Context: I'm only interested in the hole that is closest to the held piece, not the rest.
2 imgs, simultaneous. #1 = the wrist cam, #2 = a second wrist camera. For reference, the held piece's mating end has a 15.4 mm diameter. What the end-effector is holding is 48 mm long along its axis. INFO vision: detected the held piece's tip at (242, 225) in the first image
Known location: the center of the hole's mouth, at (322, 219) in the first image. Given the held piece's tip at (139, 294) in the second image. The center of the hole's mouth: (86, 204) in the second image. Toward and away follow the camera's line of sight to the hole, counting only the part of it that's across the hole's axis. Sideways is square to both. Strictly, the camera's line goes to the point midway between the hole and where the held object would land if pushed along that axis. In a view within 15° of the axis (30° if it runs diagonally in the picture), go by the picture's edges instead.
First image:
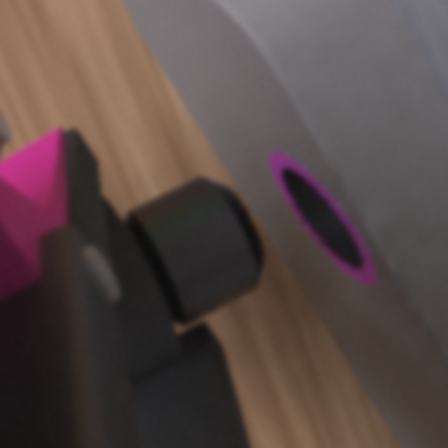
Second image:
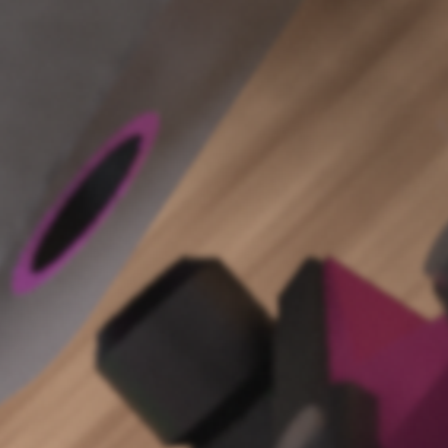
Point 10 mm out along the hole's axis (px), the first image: (256, 269)
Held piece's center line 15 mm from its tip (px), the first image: (130, 281)
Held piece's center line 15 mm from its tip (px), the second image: (251, 417)
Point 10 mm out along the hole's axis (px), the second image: (175, 273)
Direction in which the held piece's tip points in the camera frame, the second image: [-0.67, -0.73, 0.10]
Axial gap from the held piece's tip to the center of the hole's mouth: 8.1 mm
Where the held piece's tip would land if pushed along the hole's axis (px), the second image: (71, 239)
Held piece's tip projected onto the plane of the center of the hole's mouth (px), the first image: (295, 184)
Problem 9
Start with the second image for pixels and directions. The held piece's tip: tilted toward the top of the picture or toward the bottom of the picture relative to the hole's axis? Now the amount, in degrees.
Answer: Up, 10°
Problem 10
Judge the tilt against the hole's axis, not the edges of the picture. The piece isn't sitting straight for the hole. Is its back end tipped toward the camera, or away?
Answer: Away
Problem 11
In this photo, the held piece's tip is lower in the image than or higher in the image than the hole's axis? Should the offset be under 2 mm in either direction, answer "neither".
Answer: Lower
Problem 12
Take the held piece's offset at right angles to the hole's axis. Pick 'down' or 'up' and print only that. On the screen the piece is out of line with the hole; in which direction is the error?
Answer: down
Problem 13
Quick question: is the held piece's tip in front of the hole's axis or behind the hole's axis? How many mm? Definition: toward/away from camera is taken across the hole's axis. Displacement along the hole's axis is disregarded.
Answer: Behind, 4.1 mm
